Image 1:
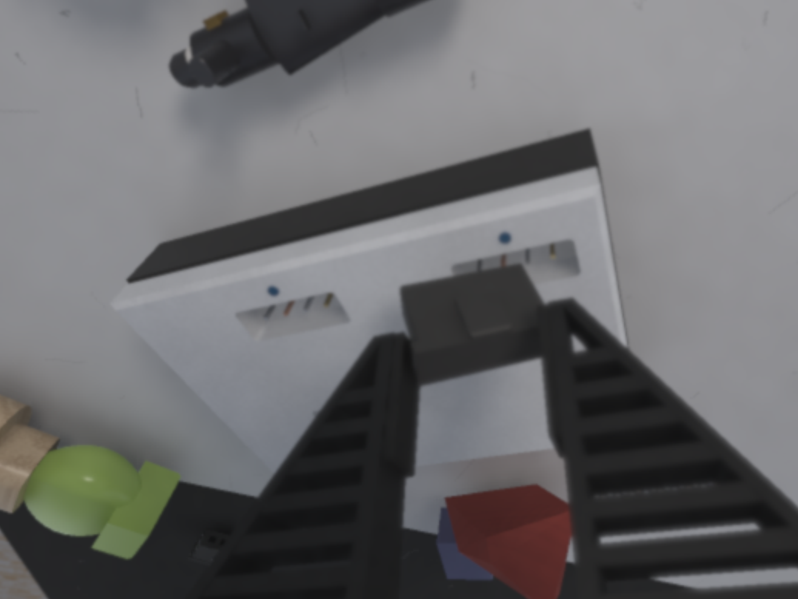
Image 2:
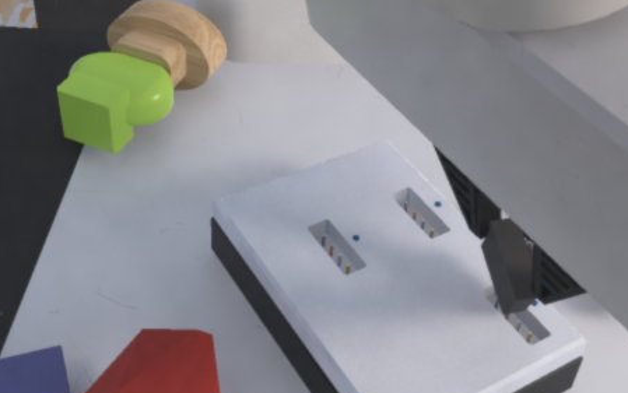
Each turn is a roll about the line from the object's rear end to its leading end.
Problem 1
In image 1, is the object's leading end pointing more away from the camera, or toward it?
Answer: Away

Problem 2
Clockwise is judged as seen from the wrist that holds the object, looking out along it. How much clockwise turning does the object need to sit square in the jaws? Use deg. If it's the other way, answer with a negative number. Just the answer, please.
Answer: -19
